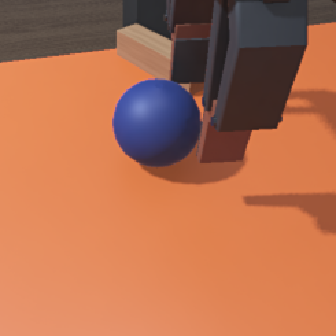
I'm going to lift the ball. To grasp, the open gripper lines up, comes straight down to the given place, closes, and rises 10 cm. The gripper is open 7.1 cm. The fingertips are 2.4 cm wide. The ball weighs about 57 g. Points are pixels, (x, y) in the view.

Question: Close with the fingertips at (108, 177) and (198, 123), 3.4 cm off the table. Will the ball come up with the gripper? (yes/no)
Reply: no
